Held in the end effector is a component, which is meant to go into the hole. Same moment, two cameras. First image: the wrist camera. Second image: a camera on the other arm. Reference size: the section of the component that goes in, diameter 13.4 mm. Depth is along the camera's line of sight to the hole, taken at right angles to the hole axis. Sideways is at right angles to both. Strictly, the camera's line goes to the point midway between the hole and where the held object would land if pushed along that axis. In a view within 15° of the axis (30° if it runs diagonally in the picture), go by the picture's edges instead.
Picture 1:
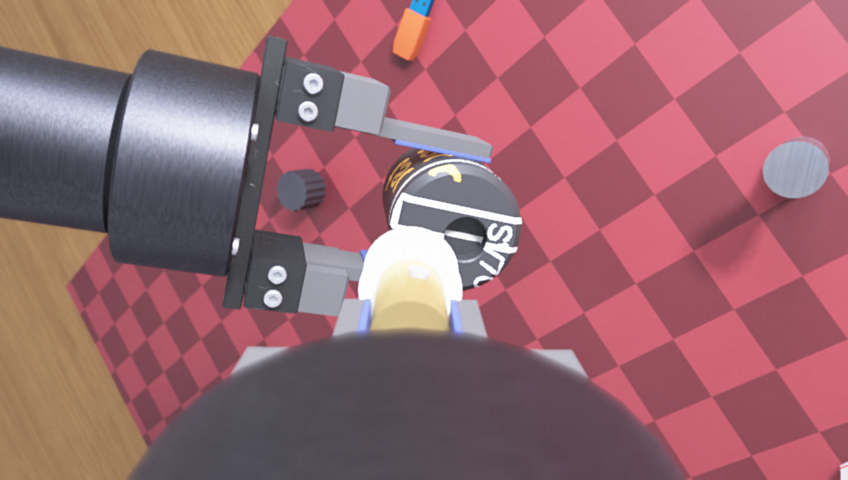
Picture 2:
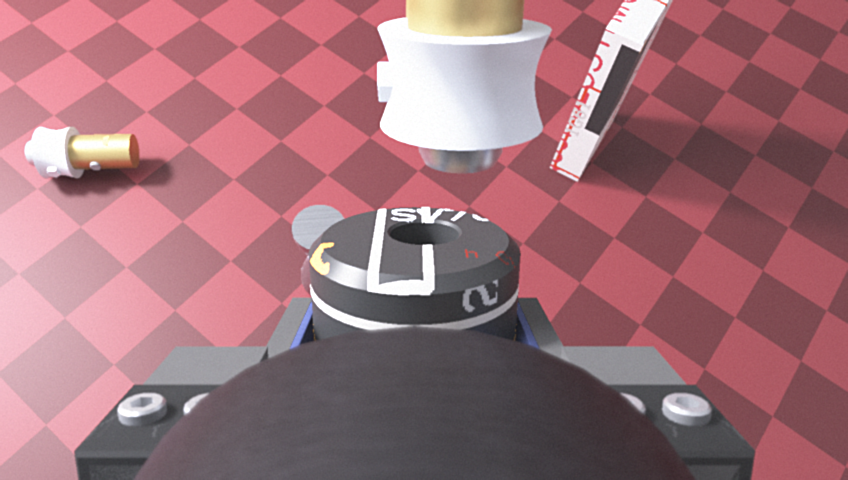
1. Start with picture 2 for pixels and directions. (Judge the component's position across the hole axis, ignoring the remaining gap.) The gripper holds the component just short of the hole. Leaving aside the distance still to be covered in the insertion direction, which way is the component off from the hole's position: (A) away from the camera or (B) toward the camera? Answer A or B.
B
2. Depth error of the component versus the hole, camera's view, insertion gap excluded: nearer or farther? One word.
nearer
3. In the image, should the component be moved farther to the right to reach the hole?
No
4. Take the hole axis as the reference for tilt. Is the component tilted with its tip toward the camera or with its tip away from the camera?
It's tilted 6° with its tip away from the camera.
